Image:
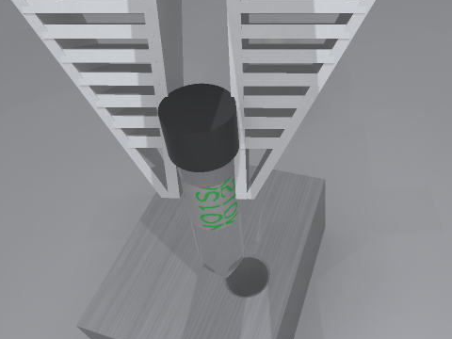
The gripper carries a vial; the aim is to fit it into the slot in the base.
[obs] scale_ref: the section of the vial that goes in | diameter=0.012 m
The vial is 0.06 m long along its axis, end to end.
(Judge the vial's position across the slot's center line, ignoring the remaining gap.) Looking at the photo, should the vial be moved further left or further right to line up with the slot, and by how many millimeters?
Further right, 5.8 mm

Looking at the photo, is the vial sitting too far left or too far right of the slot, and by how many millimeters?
Too far left, 5.8 mm

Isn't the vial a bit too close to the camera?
Yes

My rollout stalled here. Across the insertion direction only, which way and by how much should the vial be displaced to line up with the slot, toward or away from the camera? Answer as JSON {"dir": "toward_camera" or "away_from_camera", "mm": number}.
{"dir": "away_from_camera", "mm": 2.1}

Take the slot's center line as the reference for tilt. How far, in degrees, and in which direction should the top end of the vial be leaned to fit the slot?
5° to the left

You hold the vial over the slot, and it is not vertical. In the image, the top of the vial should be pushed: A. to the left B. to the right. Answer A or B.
A

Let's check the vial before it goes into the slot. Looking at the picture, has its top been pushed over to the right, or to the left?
Right
